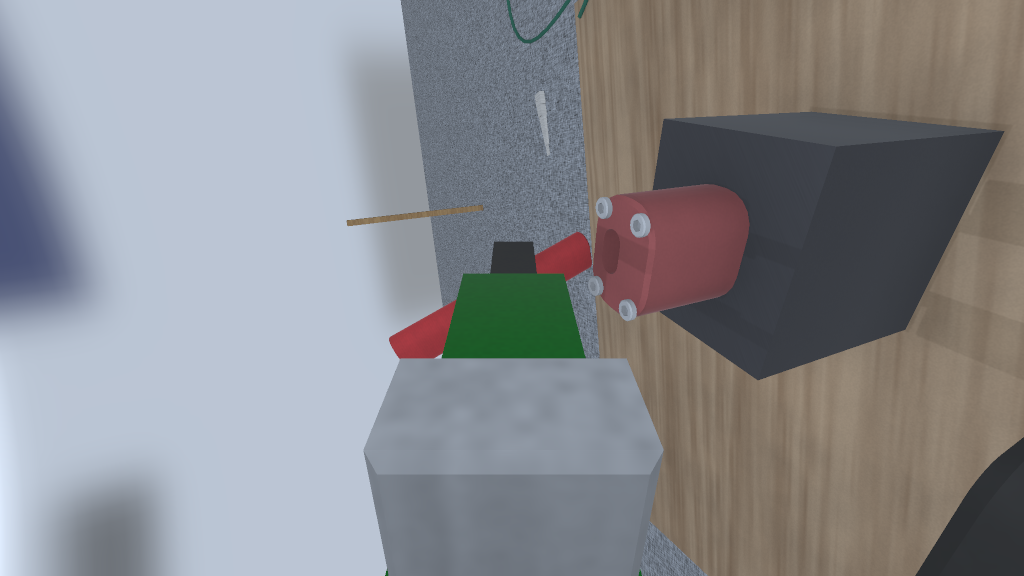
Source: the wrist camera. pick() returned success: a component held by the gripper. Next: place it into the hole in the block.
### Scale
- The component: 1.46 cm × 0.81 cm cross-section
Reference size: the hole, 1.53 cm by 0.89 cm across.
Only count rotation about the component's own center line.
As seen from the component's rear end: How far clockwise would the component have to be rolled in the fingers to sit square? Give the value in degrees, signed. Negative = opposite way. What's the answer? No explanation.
-14

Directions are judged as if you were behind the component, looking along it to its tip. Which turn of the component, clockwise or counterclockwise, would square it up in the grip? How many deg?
counterclockwise, 14°

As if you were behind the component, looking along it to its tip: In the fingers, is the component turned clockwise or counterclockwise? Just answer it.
clockwise

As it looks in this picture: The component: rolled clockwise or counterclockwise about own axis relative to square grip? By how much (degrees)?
clockwise, 14°
